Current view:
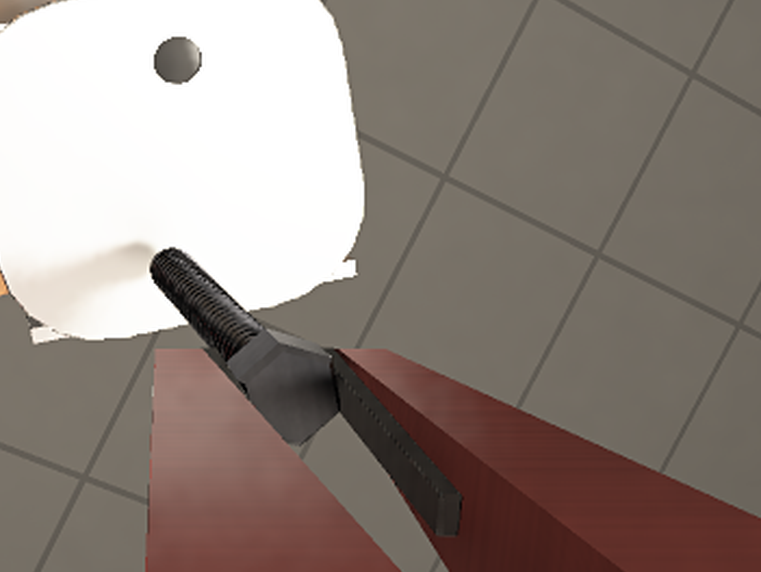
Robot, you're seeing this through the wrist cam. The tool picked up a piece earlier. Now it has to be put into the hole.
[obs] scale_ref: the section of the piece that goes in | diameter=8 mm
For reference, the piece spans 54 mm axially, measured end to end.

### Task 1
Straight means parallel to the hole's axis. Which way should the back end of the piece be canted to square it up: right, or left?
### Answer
It should be canted left.
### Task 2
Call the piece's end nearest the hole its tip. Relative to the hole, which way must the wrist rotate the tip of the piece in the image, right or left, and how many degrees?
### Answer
Right, 2 degrees
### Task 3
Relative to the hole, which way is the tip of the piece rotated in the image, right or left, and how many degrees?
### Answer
Left, 2 degrees
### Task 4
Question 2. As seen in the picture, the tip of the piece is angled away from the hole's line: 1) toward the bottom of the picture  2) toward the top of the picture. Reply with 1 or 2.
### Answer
1
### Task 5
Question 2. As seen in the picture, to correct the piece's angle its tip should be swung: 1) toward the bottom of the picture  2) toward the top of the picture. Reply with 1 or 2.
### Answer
2
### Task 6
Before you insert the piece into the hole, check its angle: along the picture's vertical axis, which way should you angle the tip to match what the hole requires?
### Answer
Up
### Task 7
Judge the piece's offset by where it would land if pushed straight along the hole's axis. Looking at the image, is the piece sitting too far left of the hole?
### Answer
Yes
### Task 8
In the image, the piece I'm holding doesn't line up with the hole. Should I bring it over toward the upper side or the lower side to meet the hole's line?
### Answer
upper
